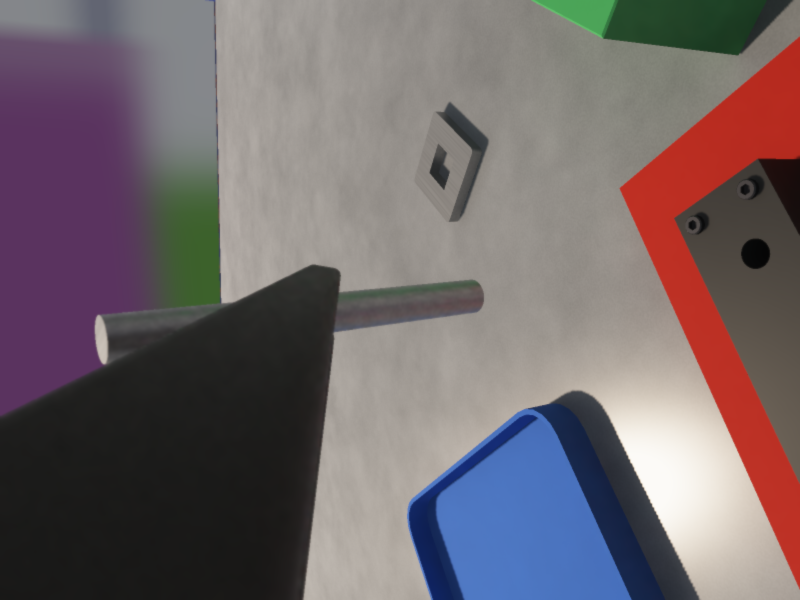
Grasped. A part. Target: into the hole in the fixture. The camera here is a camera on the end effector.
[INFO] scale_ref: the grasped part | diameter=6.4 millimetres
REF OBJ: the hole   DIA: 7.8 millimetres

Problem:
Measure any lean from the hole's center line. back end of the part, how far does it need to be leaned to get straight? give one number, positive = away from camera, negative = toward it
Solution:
+10°
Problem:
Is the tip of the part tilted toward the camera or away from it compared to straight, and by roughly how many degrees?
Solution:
Away from the camera, 10°
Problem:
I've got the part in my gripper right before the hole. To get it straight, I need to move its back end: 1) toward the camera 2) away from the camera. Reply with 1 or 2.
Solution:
2
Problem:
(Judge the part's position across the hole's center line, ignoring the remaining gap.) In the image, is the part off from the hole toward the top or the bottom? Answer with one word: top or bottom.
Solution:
bottom
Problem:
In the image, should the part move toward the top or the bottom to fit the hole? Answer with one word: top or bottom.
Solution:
top
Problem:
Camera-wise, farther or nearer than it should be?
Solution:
Nearer
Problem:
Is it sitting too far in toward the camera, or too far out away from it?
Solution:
Too far in toward the camera
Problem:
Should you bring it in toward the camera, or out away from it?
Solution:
Out away from it
